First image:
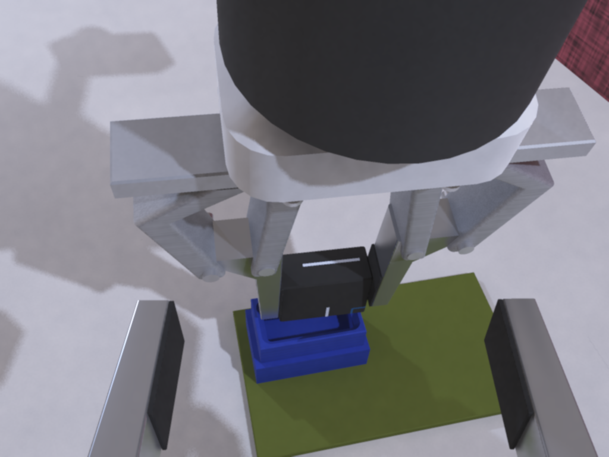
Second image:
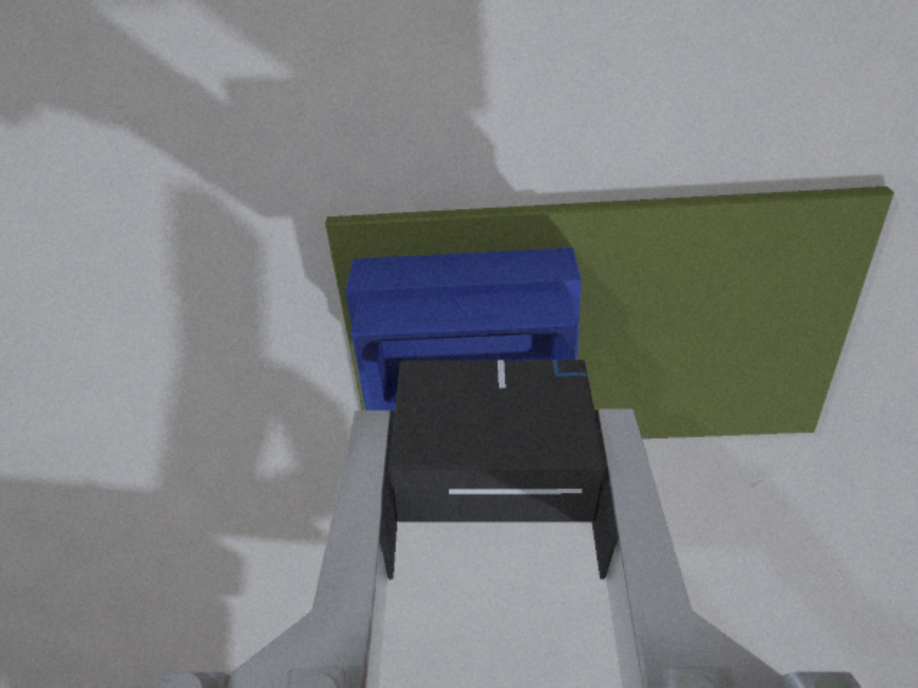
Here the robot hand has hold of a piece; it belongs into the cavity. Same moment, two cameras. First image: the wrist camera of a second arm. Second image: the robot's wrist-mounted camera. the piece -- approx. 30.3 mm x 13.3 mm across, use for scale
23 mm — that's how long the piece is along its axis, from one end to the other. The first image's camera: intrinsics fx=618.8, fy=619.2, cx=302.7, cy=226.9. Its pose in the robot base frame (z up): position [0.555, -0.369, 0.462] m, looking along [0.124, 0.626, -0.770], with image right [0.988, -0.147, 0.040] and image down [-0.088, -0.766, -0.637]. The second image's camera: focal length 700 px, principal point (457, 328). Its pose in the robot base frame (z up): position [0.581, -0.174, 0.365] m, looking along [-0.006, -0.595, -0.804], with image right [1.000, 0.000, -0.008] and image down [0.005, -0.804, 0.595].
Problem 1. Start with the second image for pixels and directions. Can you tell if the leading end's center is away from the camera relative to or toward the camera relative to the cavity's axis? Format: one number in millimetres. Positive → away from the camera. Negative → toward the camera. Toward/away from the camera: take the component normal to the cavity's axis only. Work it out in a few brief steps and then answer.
The second image: leading end at (491, 387), cavity at (466, 377)
The first image: leading end at (319, 301), cavity at (307, 314)
Let g be the gap along the axis, d the offset away from the second image's camera, and s the offset to the right in the second image
s ≈ 4.3 mm
In the second image it looks 1.7 mm out along the axis: 0.65 g + 0.76 d - 0.02 s = 1.7
In the first image it looks 5.1 mm out along the axis: 0.53 g - 0.82 d + 0.22 s = 5.1
Solving: g = 4.9 mm, d = -1.9 mm
So: -1.9

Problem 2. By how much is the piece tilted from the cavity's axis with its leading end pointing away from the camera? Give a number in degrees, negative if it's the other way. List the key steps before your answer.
Leading end at (491, 387)
20 mm back along its center line: (495, 482)
If it were straight, that would be at (495, 478)
The difference has a component of 5.1 px away from the camera
At about 4.6 px/mm, that's 5.1 / 4.6 = 1.1 mm
Its tail end leans asin(1.1 / 20) = 3° that way, so its leading end points toward the camera
So: -3

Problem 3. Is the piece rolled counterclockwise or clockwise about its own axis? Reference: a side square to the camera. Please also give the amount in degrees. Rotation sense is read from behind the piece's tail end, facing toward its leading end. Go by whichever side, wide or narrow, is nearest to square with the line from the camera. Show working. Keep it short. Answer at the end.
Across its leading end, its midline runs from (405, 387) to (578, 386)
Square to the camera, that would run from (405, 390) to (578, 383)
So it's rolled about 3° clockwise
So: Clockwise, 3°

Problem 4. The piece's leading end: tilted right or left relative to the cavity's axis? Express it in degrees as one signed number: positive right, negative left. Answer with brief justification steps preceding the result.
Leading end at (491, 387)
20 mm back along its center line: (495, 482)
If it were straight, that would be at (495, 478)
The difference has a component of 0.1 px left
At about 6.83 px/mm, that's 0.1 / 6.83 = 0.0 mm
Its tail end leans asin(0.0 / 20) = 0° that way
So: 0
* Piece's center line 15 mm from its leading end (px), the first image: (322, 278)
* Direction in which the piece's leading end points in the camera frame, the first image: [-0.05, 0.59, 0.80]
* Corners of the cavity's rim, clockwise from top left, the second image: (372, 348), (556, 340), (554, 403), (383, 410)
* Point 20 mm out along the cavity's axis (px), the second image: (466, 461)
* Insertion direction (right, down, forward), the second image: [0.01, -0.59, 0.80]
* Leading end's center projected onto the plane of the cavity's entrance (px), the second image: (490, 368)
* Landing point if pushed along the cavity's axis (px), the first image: (318, 308)

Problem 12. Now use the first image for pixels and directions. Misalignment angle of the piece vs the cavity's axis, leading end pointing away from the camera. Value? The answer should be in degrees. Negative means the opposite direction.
3

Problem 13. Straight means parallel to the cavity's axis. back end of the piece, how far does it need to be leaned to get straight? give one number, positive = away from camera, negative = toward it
+3°
